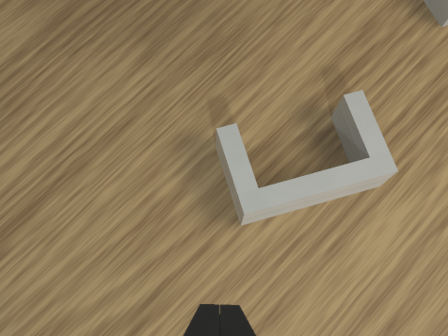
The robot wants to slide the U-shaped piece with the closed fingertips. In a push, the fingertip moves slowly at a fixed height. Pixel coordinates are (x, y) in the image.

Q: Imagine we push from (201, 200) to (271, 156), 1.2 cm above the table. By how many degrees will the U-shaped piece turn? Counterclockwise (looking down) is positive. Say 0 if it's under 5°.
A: -11
